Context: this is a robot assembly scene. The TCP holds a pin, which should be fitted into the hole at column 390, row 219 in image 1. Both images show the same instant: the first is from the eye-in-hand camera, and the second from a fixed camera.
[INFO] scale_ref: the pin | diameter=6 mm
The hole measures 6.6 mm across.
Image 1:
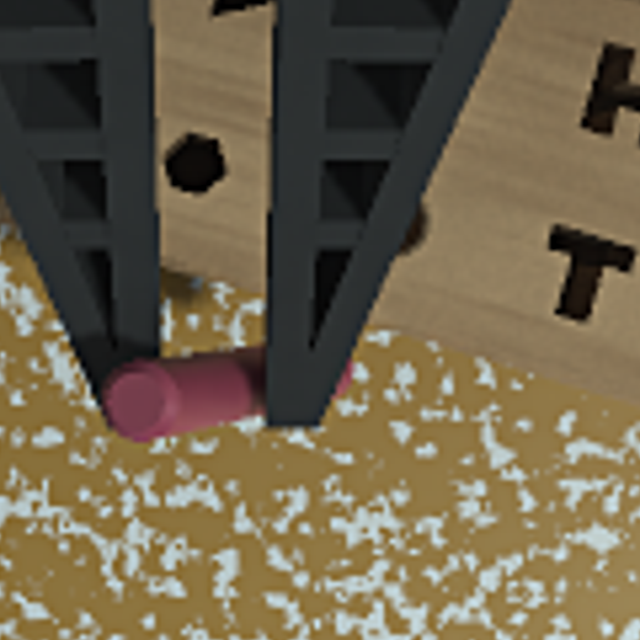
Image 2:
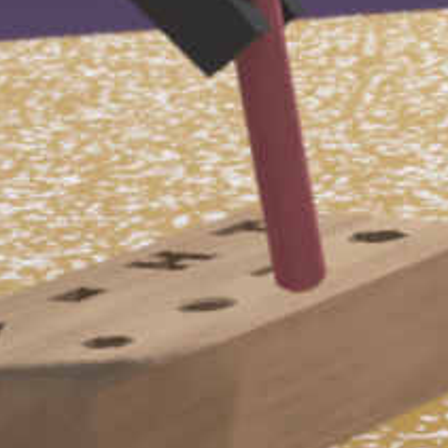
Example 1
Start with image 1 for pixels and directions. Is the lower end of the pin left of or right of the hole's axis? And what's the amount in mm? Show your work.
Leading end at (324, 368), hole at (390, 219)
Gap along the axis ≈ 4.0 mm
Pushed straight in, it lands at (322, 366)
Its miss has a component of 66.8 px left
Scale that way ≈ 10.72 px/mm
Offset = 66.8 / 10.72 = 6.2 mm
Answer: left, 6.2 mm
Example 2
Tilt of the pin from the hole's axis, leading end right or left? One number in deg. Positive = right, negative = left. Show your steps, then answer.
Leading end at (324, 368)
50 mm back along its center line: (144, 400)
If it were straight, that would be at (358, 401)
The difference has a component of 213.3 px left
At about 13.88 px/mm, that's 213.3 / 13.88 = 15.4 mm
Its tail end leans asin(15.4 / 50) = 18° that way, so its leading end points right
Answer: 18
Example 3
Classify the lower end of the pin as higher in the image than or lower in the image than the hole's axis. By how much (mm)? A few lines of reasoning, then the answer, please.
Leading end at (324, 368), hole at (390, 219)
Gap along the axis ≈ 4.0 mm
Pushed straight in, it lands at (322, 366)
Its miss has a component of 148.6 px down in the image
Scale that way ≈ 10.59 px/mm
Offset = 148.6 / 10.59 = 14.0 mm
Answer: lower, 14.0 mm
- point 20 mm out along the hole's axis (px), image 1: (408, 216)
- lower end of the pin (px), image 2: (301, 282)
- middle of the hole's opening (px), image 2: (204, 304)
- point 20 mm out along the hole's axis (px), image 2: (191, 134)
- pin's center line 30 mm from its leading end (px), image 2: (259, 46)
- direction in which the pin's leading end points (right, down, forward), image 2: [0.14, 0.89, 0.44]
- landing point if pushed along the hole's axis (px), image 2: (304, 317)
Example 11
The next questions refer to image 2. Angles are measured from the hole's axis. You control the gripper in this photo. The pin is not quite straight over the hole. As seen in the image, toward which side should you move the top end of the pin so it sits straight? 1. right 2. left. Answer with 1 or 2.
1
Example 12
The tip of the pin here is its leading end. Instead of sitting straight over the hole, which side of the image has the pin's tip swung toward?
Right
